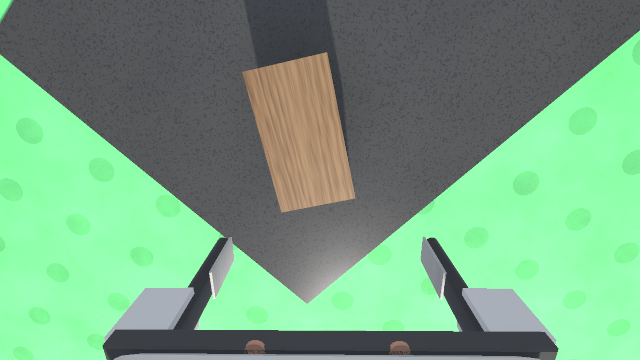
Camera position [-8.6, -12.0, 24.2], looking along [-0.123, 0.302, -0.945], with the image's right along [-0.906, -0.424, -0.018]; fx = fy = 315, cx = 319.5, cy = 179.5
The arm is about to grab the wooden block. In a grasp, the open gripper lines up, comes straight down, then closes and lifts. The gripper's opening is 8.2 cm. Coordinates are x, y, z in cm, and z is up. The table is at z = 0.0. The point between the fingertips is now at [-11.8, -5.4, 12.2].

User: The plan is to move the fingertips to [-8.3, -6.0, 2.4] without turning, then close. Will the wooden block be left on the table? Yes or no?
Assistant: Yes
